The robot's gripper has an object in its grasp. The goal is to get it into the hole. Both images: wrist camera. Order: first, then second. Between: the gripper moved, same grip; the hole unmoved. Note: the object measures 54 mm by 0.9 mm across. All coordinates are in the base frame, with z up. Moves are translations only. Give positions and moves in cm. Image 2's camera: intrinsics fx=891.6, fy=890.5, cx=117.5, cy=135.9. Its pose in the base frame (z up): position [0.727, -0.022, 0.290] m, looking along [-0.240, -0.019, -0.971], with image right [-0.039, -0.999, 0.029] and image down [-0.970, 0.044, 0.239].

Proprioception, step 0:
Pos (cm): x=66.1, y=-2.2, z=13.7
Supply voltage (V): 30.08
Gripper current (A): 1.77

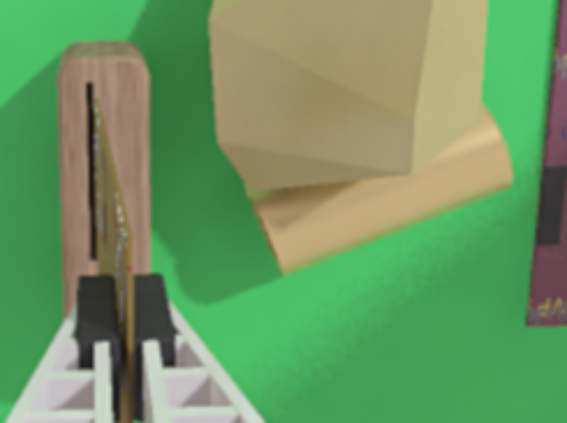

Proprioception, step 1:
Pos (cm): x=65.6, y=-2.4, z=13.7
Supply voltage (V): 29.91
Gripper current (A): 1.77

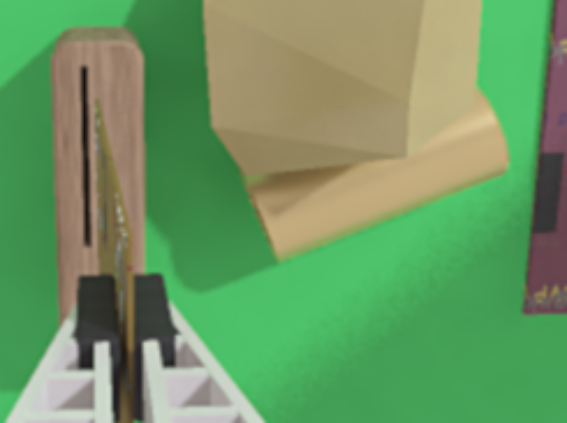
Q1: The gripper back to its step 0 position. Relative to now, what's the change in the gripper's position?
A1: x=0.5, y=0.2, z=0.0

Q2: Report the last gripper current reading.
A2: 1.77 A
